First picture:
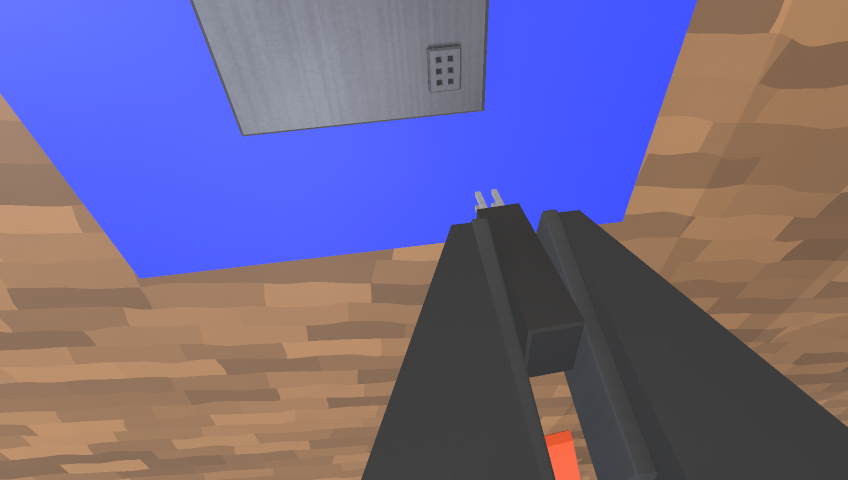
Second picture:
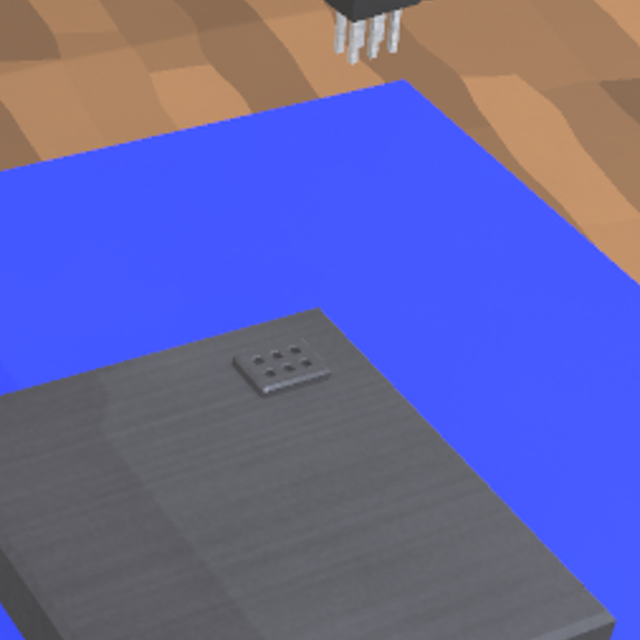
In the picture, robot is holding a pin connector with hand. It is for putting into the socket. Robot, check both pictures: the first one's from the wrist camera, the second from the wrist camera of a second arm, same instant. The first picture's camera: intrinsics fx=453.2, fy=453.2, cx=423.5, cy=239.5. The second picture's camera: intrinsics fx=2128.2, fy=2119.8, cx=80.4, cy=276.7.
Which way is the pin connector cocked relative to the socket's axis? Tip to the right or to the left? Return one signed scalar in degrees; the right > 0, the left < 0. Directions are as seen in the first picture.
-4.1
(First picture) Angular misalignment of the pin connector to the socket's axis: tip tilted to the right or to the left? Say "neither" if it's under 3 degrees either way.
left
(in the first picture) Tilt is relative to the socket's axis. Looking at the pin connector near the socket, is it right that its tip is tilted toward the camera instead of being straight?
No
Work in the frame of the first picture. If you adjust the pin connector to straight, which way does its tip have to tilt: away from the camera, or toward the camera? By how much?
Toward the camera, 3.3 degrees
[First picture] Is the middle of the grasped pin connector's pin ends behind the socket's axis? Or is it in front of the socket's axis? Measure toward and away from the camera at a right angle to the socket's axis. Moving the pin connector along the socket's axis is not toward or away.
behind
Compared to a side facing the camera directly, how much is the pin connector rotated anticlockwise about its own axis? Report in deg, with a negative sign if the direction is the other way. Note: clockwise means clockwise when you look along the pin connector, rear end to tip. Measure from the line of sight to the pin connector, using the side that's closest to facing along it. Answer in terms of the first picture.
-20.9
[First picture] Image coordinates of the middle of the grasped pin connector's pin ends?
(485, 206)
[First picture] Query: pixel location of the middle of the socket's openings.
(445, 70)
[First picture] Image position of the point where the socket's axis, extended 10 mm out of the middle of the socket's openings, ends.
(452, 91)
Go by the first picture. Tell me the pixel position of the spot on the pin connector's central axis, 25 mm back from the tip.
(542, 331)
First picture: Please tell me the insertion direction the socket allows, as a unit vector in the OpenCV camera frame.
[-0.11, -0.69, 0.71]
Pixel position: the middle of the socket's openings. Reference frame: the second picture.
(282, 361)
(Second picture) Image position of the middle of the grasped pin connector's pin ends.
(365, 50)
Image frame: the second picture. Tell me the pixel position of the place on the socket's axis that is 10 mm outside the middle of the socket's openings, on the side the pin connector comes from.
(295, 294)
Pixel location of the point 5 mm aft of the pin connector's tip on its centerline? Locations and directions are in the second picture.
(368, 9)
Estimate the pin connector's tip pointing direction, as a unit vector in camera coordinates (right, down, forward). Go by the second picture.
[0.00, 0.80, 0.60]
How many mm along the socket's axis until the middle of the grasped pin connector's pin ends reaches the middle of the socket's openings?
42 mm
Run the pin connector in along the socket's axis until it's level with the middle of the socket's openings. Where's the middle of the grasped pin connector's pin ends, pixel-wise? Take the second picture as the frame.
(305, 354)
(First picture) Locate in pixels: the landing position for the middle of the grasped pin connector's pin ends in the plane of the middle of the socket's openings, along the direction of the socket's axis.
(445, 85)
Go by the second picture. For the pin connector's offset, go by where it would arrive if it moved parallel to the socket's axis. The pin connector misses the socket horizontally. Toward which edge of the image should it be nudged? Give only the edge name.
left
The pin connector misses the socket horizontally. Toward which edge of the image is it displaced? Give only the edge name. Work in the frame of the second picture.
right
